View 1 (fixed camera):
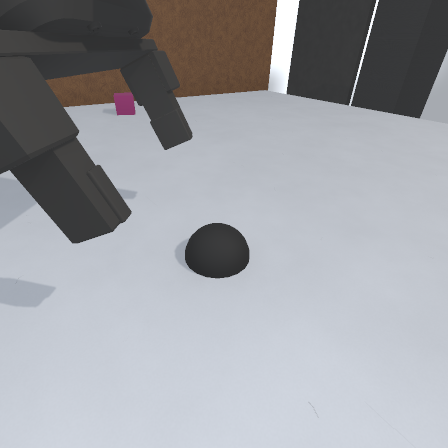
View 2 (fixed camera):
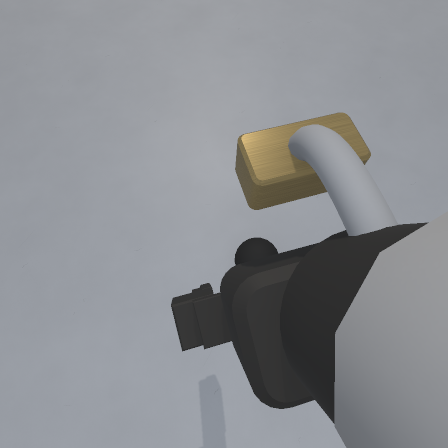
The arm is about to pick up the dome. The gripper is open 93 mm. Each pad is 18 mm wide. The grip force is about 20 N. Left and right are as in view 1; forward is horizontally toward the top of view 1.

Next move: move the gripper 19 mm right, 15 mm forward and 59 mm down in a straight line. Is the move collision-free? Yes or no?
No
